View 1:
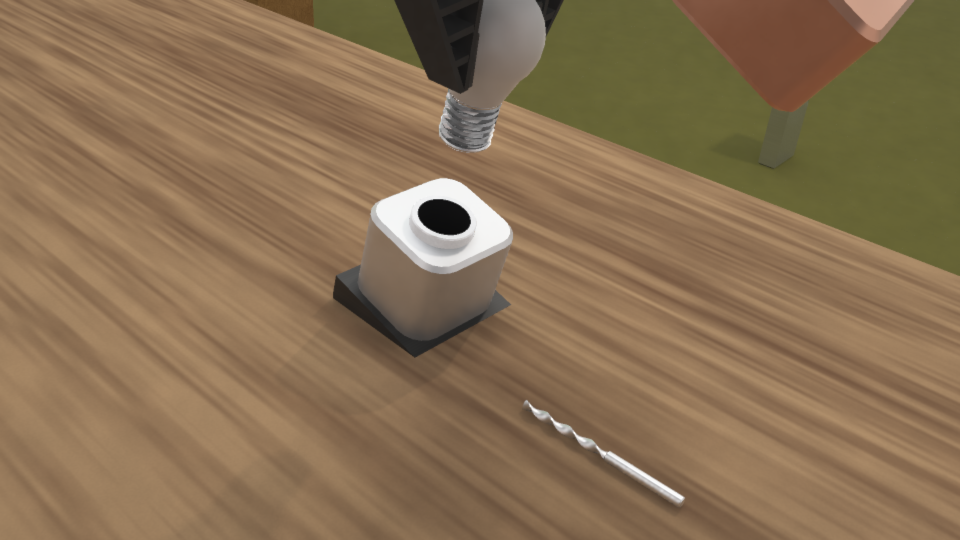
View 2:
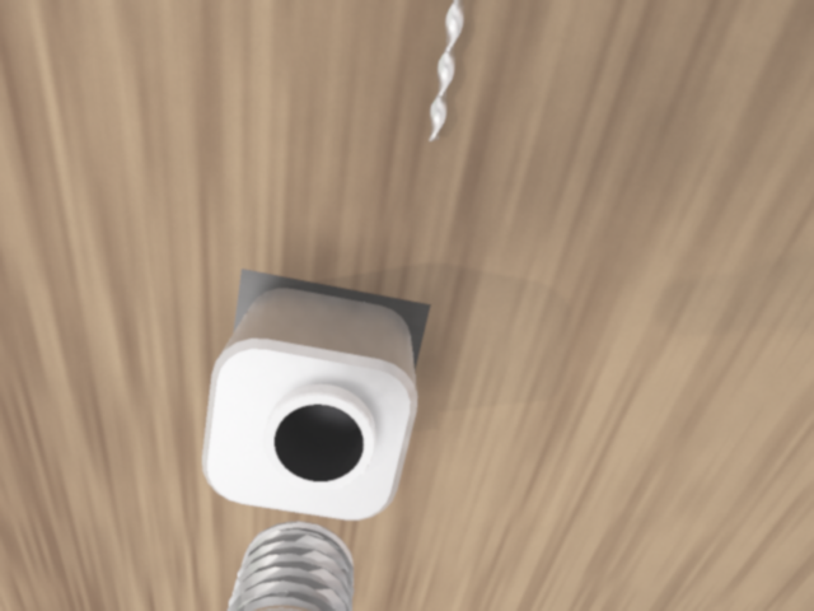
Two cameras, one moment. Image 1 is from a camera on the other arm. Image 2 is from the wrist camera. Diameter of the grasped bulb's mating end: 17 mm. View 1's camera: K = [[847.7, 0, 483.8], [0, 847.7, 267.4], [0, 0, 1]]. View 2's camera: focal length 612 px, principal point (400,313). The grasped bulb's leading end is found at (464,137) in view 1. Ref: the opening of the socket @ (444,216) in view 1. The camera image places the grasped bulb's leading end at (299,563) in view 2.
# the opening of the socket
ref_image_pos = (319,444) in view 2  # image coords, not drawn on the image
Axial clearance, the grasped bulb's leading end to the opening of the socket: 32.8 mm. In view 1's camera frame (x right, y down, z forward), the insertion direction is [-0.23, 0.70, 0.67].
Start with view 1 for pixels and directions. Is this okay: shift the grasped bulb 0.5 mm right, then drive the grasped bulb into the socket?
Yes. It's already straight, so go ahead.
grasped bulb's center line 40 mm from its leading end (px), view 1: (494,21)
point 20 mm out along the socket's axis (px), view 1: (456,170)
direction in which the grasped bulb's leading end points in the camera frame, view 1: [-0.23, 0.70, 0.67]
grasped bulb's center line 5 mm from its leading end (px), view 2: (295,588)
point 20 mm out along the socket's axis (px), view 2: (307,507)
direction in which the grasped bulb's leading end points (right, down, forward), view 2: [-0.03, -0.34, 0.94]
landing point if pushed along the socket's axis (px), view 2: (320,446)
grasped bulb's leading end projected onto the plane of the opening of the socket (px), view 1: (442,216)
